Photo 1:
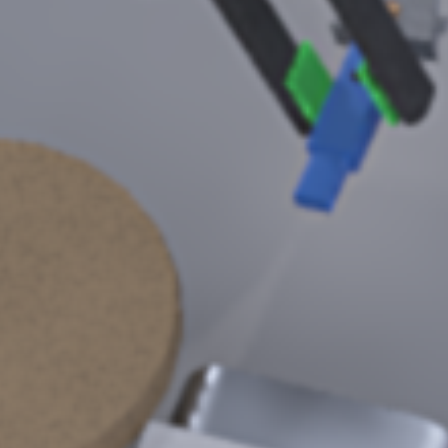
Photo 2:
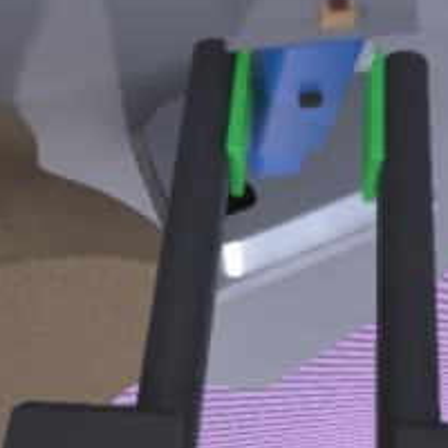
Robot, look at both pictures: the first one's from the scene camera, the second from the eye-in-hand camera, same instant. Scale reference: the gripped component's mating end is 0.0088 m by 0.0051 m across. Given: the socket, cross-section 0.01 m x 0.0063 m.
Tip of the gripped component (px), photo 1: (311, 204)
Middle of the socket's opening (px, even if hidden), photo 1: (243, 394)
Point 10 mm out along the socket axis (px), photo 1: (258, 357)
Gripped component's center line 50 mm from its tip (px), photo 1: (394, 17)
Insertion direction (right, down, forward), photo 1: [-0.31, 0.79, -0.53]
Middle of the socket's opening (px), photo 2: (232, 199)
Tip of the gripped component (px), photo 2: (274, 161)
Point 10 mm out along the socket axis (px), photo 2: (230, 176)
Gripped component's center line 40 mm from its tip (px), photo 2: (315, 29)
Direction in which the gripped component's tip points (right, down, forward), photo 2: [-0.19, 0.48, 0.85]
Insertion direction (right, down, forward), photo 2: [-0.06, 0.58, 0.81]
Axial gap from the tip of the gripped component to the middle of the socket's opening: 39.8 mm
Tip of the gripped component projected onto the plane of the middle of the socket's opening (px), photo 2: (274, 262)
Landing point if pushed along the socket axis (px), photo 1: (253, 351)
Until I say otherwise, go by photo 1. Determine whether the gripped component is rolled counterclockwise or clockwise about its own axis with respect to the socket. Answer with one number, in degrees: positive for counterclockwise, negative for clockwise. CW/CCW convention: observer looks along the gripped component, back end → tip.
-11
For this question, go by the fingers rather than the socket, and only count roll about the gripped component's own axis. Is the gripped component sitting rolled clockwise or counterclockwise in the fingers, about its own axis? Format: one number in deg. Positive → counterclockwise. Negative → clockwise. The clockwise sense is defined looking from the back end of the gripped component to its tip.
16
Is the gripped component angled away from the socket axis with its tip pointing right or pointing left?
Left
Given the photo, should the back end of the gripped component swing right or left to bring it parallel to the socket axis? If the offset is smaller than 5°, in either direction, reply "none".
none
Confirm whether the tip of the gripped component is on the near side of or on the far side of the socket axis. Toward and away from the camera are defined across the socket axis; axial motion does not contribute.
Near side
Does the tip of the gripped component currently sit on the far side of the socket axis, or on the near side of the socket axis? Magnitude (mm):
Near side, 16.9 mm
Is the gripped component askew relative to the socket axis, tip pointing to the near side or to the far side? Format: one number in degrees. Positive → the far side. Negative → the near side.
9
